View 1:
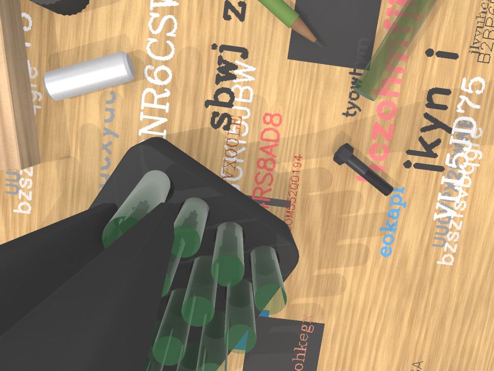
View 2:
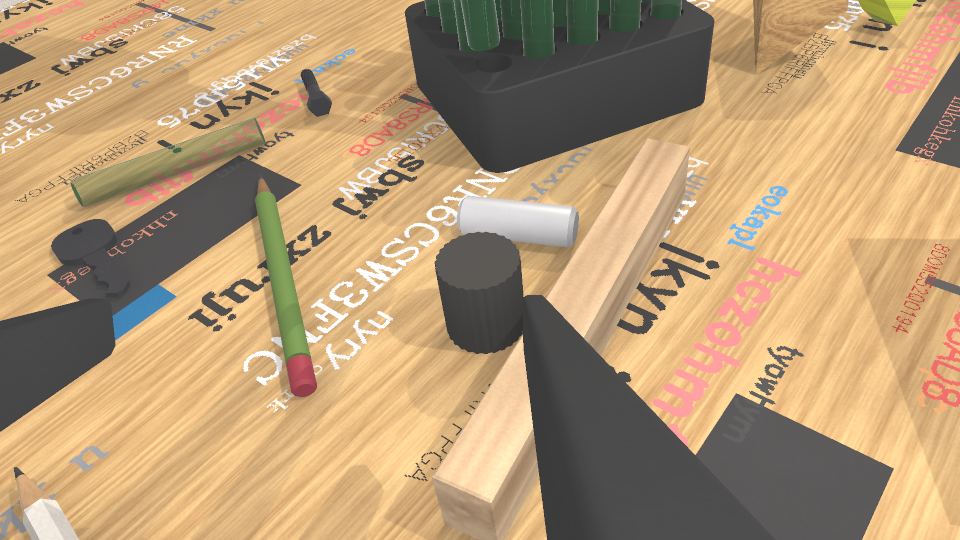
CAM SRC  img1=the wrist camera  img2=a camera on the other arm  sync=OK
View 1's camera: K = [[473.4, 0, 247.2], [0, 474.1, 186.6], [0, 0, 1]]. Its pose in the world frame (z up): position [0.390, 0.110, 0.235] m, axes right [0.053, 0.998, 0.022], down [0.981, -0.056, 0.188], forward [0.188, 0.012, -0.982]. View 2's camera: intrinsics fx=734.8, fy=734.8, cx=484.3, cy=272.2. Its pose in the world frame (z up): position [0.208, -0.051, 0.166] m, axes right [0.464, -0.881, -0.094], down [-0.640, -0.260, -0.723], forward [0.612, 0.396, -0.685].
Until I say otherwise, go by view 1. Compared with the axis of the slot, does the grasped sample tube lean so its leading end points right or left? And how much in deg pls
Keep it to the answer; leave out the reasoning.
left, 3.7 degrees
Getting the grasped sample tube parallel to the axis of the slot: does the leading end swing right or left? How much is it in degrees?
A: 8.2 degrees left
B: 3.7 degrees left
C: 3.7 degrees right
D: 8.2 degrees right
C
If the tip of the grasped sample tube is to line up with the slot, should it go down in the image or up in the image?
down
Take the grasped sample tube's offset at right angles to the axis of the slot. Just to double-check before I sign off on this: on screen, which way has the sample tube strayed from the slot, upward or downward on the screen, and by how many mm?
Upward, 4 mm
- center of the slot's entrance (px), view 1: [158, 188]
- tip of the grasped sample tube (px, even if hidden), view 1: [156, 183]
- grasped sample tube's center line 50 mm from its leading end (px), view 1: [139, 214]
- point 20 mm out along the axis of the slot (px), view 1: [149, 198]
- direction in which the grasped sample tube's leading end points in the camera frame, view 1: [-0.09, -0.19, 0.98]
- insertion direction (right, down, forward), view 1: [-0.02, -0.19, 0.98]
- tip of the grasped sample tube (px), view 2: [484, 44]
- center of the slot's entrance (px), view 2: [493, 63]
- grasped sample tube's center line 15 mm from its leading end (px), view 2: [478, 3]
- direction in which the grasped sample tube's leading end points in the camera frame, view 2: [0.15, 0.74, 0.65]
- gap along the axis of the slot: 9 mm
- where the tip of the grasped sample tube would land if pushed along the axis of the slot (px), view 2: [486, 67]
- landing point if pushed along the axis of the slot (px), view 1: [159, 180]
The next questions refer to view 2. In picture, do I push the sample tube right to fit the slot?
Yes
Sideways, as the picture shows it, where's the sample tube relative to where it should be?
Too far left
